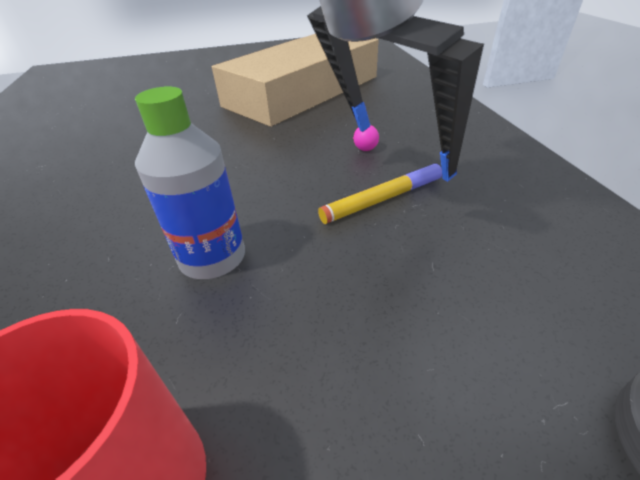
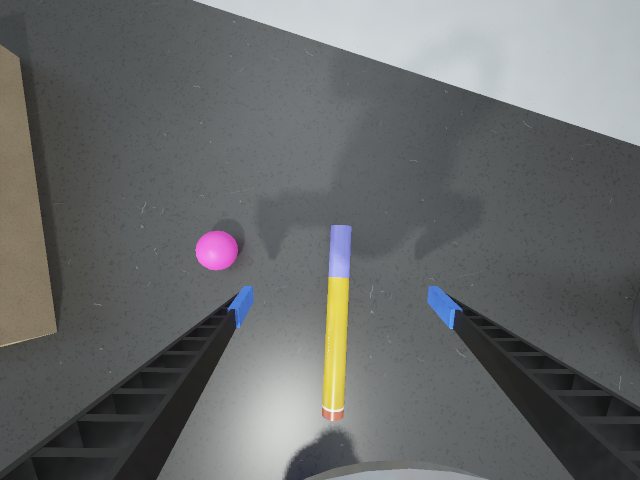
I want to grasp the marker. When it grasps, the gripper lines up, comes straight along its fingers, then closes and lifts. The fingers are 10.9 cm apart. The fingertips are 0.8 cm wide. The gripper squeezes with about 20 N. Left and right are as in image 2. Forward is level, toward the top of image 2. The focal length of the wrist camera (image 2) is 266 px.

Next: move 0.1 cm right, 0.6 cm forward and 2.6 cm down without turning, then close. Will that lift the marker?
No.
